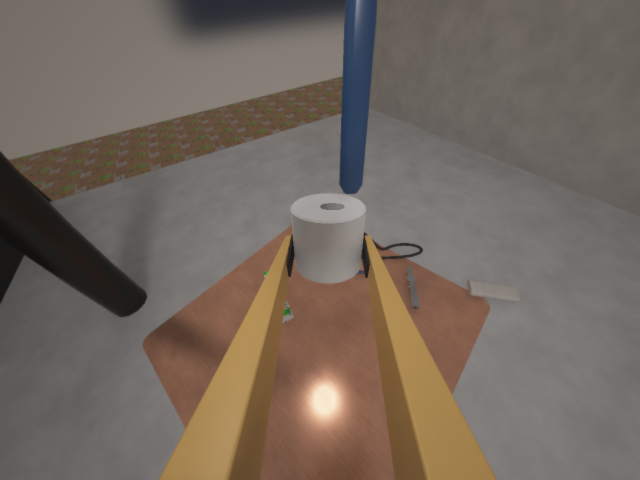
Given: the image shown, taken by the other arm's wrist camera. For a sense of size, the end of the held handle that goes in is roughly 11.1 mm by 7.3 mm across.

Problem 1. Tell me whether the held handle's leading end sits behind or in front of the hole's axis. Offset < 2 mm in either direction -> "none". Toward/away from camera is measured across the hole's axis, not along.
in front

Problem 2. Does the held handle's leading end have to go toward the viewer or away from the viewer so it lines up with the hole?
away
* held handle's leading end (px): [350, 192]
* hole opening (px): [332, 206]
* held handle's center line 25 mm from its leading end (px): [353, 136]
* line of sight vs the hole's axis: 68°
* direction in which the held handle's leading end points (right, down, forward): [0.01, 0.86, 0.51]
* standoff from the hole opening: 11.4 mm
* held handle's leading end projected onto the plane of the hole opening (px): [349, 213]
